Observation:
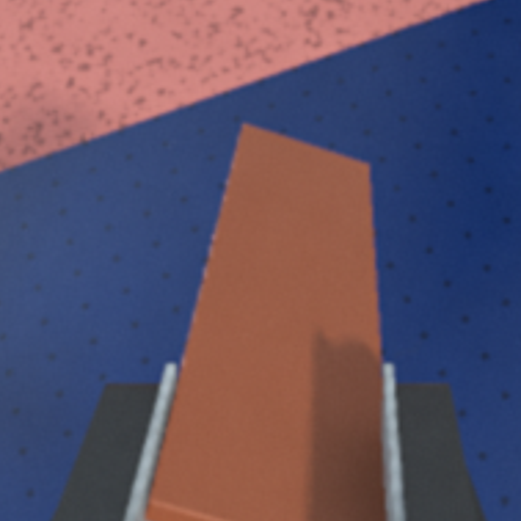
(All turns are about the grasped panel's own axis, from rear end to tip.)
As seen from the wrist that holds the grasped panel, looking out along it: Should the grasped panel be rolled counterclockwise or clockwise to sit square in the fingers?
counterclockwise
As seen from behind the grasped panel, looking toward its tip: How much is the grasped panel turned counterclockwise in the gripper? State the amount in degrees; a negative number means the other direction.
-19.6
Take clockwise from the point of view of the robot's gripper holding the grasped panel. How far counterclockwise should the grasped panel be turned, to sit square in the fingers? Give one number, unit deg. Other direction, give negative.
19.6
